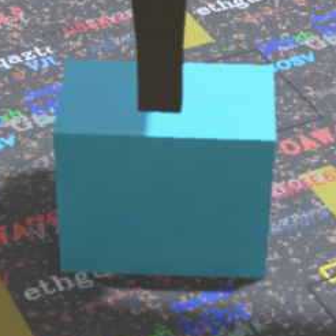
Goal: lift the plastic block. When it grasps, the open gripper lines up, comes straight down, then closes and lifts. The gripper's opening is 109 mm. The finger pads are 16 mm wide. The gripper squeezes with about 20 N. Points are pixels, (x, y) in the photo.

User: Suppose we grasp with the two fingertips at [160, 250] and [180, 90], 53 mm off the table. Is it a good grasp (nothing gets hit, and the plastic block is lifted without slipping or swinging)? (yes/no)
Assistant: yes
